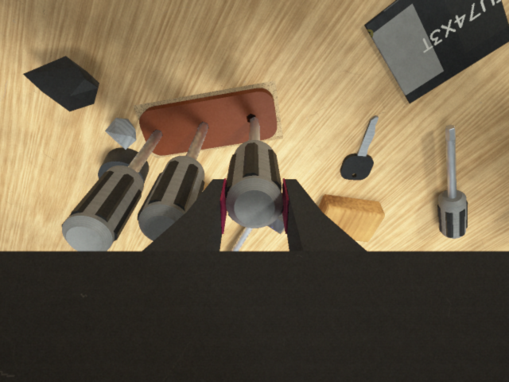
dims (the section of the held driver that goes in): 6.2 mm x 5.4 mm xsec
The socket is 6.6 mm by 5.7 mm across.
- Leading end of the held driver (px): (254, 121)
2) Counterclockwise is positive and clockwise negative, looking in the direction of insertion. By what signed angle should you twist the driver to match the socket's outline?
+10°
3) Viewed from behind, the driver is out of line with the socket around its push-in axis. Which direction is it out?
Clockwise
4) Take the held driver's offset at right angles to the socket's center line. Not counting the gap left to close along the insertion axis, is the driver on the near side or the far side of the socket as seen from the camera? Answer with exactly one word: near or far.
far
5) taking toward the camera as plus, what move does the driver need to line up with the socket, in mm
+1.5 mm
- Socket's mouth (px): (251, 118)
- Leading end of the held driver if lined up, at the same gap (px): (251, 118)
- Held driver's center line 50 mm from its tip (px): (254, 145)
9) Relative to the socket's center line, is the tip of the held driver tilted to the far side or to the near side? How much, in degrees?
Far side, 6°
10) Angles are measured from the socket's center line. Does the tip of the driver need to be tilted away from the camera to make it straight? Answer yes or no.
no
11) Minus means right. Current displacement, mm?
-2.1 mm
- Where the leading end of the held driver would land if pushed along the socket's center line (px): (254, 121)
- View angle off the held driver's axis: 14°
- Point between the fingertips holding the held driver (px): (254, 193)
